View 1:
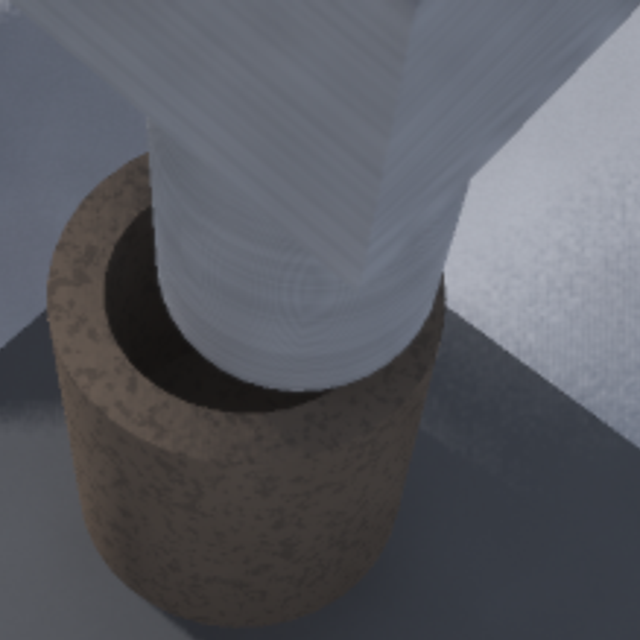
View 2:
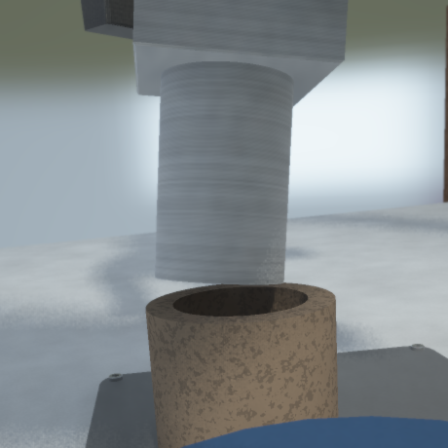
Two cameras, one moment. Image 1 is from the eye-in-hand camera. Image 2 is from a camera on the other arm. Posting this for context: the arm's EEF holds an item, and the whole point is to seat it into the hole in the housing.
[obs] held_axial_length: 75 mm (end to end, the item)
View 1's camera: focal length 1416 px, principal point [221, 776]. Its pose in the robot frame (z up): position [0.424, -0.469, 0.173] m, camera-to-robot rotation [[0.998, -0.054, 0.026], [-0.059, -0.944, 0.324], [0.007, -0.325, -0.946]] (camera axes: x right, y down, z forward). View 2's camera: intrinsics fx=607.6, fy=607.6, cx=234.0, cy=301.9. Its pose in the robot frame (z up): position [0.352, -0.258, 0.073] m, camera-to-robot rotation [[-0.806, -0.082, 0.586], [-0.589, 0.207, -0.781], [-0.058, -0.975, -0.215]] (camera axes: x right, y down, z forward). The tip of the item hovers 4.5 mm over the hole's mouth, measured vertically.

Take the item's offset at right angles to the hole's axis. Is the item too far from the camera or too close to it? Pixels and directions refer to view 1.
Too far from the camera, by 0.9 mm.
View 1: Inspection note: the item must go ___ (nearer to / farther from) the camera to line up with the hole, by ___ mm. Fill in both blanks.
Nearer to, 0.9 mm
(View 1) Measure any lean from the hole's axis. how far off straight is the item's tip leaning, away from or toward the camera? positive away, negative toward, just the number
+9°
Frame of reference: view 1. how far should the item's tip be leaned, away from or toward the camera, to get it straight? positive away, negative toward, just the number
-9°
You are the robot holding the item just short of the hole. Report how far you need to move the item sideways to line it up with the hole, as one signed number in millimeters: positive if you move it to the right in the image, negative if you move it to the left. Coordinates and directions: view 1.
-5.4 mm
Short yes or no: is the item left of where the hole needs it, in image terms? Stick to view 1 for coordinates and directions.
No
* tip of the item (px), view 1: [298, 258]
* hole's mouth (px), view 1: [246, 290]
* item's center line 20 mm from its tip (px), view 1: [311, 142]
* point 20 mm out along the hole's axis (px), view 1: [251, 154]
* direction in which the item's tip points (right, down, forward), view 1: [-0.01, 0.17, 0.98]
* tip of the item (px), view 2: [219, 279]
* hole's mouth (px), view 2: [240, 299]
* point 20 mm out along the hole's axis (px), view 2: [235, 213]
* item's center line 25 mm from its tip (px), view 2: [223, 171]
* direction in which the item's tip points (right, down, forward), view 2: [-0.04, 0.99, 0.10]
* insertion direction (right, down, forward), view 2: [0.06, 0.97, 0.21]
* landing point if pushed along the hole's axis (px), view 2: [220, 298]
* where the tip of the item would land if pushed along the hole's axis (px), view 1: [296, 285]
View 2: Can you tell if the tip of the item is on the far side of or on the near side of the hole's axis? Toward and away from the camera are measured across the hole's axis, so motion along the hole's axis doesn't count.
far side
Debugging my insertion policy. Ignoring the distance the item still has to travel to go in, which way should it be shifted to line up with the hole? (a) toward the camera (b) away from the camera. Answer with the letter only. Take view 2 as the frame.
a
